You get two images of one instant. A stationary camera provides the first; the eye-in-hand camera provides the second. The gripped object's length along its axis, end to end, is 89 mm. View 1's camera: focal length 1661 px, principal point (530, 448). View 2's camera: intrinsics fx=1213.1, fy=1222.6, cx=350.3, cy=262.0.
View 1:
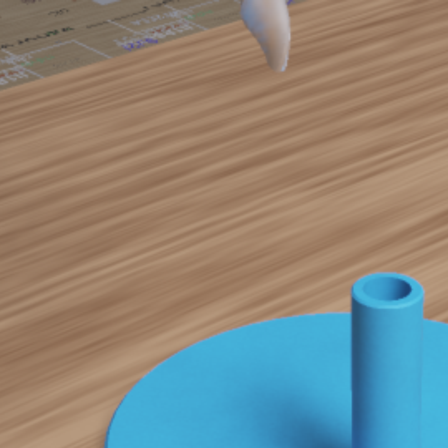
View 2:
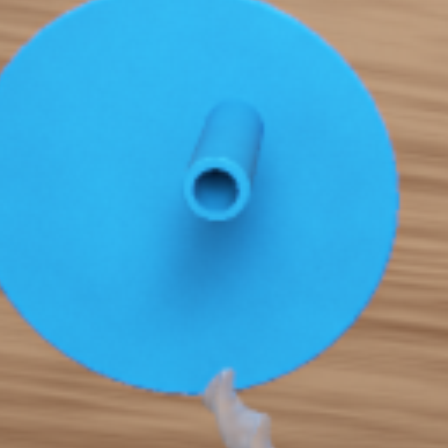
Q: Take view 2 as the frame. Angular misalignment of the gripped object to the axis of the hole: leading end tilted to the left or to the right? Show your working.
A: Leading end at (218, 387)
10 mm back along its center line: (236, 414)
If it were straight, that would be at (211, 419)
The difference has a component of 22.3 px to the right
At about 6.95 px/mm, that's 22.3 / 6.95 = 3.2 mm
Its rear end leans asin(3.2 / 10) = 19° that way, so its leading end points to the left
Answer: Left
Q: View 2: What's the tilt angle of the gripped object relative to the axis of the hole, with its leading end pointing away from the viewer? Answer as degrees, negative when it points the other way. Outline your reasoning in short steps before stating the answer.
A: Leading end at (218, 387)
10 mm back along its center line: (236, 414)
If it were straight, that would be at (211, 419)
The difference has a component of 8.9 px toward the viewer
At about 6.16 px/mm, that's 8.9 / 6.16 = 1.4 mm
Its rear end leans asin(1.4 / 10) = 8° that way, so its leading end points away from the viewer
Answer: 8
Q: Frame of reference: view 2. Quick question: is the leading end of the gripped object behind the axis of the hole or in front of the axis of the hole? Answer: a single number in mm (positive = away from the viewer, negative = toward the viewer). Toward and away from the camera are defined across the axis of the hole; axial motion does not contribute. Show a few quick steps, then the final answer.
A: View 2: leading end at (218, 387), hole at (215, 190)
View 1: leading end at (276, 57), hole at (387, 288)
Let g be the gap along the axis, d the offset away from view 2's camera, and s the offset to the right in view 2
s ≈ 7.9 mm
In view 2 it looks 28.2 mm out along the axis: 0.33 g + 0.94 d - 0.05 s = 28.2
In view 1 it looks 35.2 mm out along the axis: 0.87 g + 0.38 d - 0.3 s = 35.2
Solving: g = 35.3 mm, d = 18.0 mm
Answer: 18.0
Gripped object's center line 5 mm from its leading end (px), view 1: (269, 32)
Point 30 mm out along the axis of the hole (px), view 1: (388, 115)
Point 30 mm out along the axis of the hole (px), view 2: (196, 254)
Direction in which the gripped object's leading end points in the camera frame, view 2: [-0.35, -0.29, 0.89]
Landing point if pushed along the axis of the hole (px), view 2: (236, 295)
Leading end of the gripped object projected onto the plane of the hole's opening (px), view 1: (282, 258)
